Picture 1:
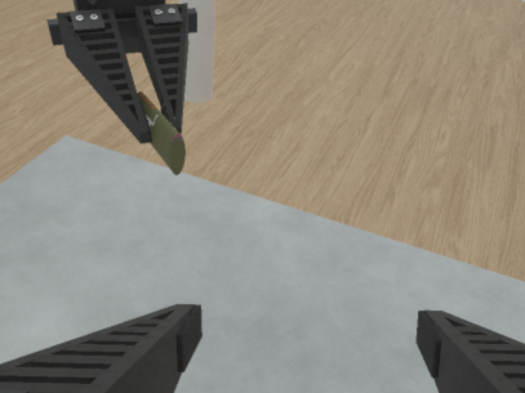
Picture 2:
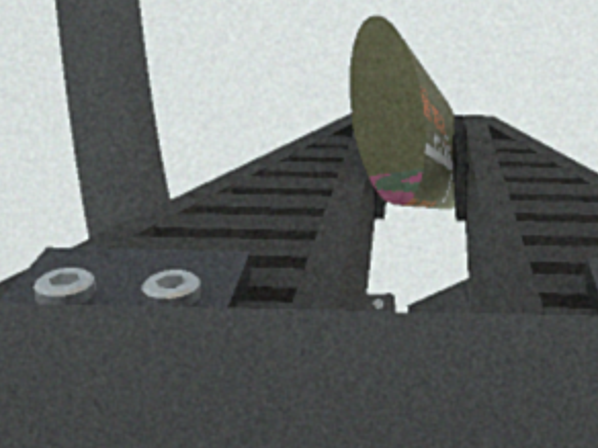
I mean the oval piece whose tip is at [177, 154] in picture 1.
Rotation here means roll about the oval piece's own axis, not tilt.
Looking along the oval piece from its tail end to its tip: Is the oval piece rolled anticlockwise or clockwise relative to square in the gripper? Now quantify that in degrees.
10 degrees anticlockwise

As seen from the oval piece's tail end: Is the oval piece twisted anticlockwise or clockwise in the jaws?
Anticlockwise

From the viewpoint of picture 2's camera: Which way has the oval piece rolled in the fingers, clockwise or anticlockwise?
Anticlockwise
